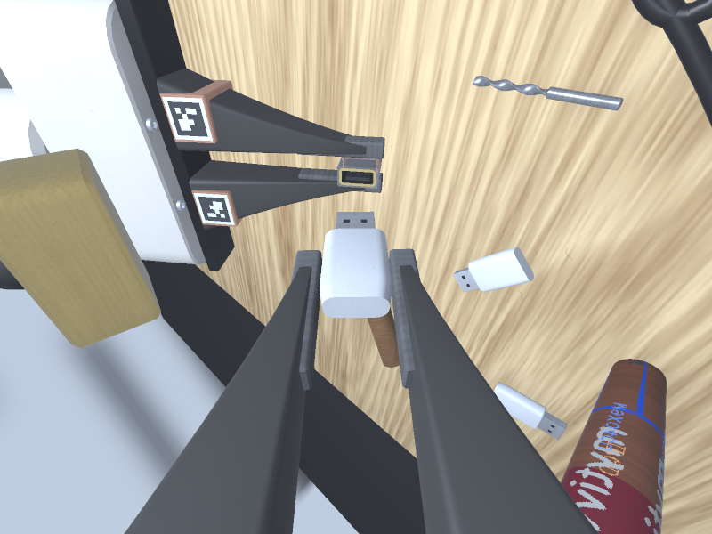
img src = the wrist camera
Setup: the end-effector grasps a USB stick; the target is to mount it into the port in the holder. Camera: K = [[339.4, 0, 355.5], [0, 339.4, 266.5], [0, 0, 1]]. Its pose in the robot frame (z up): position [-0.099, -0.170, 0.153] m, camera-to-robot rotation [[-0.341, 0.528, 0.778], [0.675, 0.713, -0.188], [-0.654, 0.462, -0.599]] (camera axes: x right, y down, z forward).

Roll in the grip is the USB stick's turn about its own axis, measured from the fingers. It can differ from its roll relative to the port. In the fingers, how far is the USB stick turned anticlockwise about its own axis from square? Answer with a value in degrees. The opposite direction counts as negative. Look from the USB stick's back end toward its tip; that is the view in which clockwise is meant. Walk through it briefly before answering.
Across its tip, its midline runs from (336,217) to (373,217)
Square in the fingers, that would run from (336,217) to (373,217)
So it's rolled about 0°
Final answer: 0
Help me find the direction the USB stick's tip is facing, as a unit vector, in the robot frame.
[0.26, -0.61, -0.75]
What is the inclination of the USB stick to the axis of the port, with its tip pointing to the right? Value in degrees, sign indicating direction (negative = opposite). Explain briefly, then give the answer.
Tip at (355,217)
30 mm back along its center line: (355,279)
If it were straight, that would be at (340,278)
The difference has a component of 15.2 px to the right
At about 3.89 px/mm, that's 15.2 / 3.89 = 3.9 mm
Its back end leans asin(3.9 / 30) = 7° that way, so its tip points to the left
Final answer: -7
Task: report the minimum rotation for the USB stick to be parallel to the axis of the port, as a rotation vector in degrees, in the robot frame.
[7, 3, 0]
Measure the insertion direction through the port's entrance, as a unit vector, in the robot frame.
[0.22, -0.51, -0.83]
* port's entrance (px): (357,177)
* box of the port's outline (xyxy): [341, 170, 373, 184]
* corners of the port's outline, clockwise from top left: (341,170), (373,172), (373,184), (341,182)
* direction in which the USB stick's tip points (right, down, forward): [-0.01, -0.64, 0.77]
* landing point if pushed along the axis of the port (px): (364,178)
